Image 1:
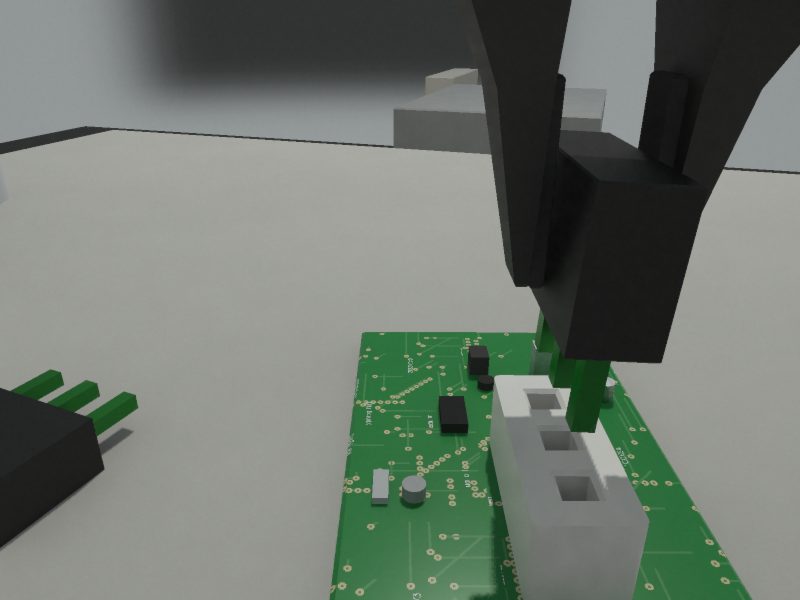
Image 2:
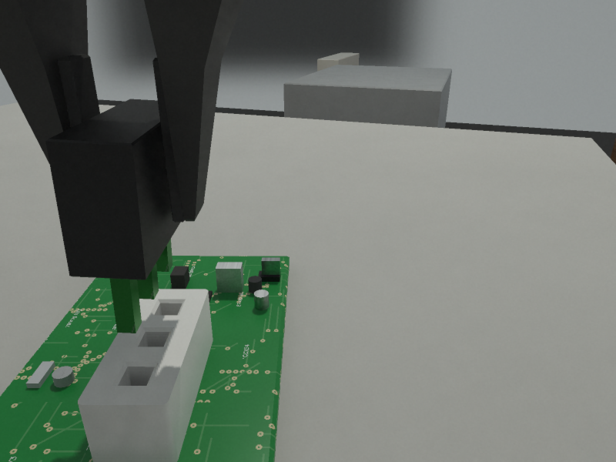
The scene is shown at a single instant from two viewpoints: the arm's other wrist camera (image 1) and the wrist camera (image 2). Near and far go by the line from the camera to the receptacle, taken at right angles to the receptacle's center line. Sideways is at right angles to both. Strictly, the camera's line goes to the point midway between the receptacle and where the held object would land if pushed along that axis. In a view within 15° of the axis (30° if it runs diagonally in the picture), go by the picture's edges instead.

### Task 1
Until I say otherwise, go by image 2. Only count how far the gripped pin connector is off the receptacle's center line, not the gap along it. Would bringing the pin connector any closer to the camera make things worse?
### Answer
No

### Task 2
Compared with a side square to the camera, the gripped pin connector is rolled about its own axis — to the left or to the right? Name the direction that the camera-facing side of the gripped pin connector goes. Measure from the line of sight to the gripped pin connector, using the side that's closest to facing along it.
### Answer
left

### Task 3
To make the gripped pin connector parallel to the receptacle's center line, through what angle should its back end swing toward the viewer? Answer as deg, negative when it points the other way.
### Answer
-1

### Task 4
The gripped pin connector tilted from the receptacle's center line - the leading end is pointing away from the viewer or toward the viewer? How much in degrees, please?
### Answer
1° away

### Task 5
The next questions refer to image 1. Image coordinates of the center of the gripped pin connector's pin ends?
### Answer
(561, 382)

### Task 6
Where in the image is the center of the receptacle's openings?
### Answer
(558, 437)

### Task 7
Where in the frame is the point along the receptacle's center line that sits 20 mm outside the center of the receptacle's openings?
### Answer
(572, 335)

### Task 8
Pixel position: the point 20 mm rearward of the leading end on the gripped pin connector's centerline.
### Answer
(582, 273)

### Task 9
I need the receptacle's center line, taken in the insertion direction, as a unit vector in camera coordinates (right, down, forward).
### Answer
[0.00, 0.91, 0.41]

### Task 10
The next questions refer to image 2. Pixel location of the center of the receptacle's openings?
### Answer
(153, 336)

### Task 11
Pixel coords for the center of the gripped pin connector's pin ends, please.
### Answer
(148, 294)

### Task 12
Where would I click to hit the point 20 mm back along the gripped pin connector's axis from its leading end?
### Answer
(139, 210)

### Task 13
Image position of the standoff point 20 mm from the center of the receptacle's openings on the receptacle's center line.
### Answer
(141, 258)

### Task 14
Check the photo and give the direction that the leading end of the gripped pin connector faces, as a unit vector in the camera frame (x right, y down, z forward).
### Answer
[-0.06, 0.91, 0.42]

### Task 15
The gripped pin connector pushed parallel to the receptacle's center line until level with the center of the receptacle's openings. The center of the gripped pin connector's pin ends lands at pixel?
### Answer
(154, 332)

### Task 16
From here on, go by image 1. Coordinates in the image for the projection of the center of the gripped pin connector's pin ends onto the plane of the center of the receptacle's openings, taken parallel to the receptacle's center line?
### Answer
(554, 431)
